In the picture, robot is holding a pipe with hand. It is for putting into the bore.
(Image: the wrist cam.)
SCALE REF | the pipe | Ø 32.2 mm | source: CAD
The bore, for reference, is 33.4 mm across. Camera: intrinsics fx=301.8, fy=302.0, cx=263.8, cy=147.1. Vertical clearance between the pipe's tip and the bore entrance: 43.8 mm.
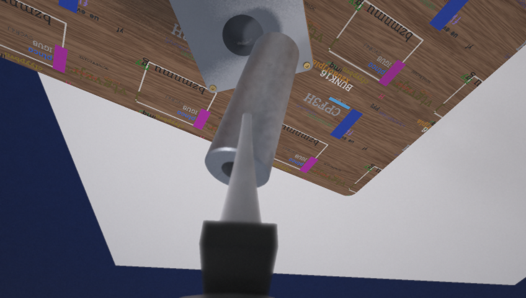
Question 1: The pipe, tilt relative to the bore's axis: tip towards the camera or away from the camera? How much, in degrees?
10° towards

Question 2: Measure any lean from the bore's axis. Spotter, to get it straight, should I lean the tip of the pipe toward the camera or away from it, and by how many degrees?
Away from the camera, 10°

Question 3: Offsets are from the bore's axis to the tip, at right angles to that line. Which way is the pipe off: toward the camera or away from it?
Toward the camera, 4.8 mm.

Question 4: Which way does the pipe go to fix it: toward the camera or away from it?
Away from the camera, 4.8 mm.

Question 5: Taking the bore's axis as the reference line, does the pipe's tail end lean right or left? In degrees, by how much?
12° left
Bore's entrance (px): [243, 36]
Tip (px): [276, 53]
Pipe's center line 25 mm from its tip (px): [268, 75]
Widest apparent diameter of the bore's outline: 42 px
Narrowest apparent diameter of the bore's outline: 40 px
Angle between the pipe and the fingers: 18°
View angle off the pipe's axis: 34°
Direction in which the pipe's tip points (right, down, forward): [0.21, -0.75, 0.63]
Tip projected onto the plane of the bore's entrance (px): [274, 31]
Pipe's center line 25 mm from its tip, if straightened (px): [277, 70]
